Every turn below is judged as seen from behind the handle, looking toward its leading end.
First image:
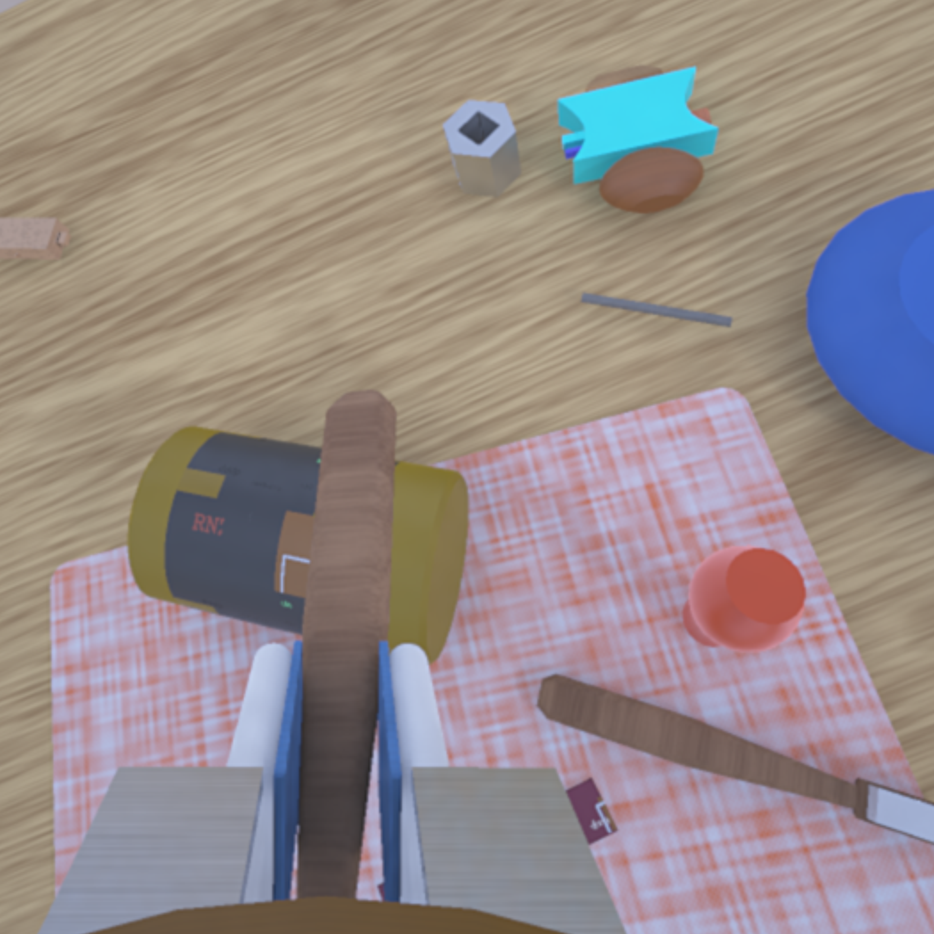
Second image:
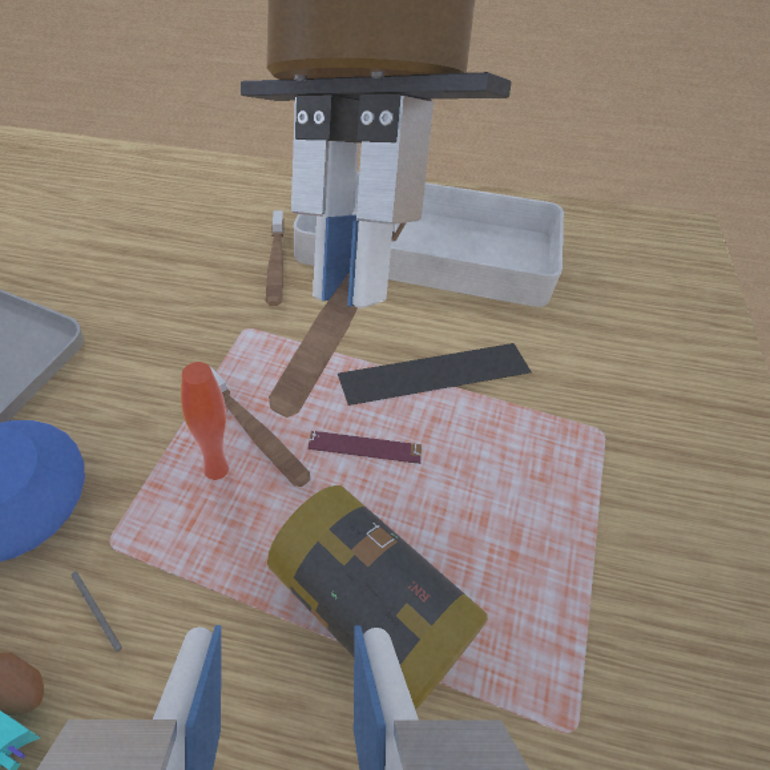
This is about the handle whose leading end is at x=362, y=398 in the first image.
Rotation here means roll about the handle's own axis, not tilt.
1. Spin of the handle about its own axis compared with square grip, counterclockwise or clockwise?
counterclockwise
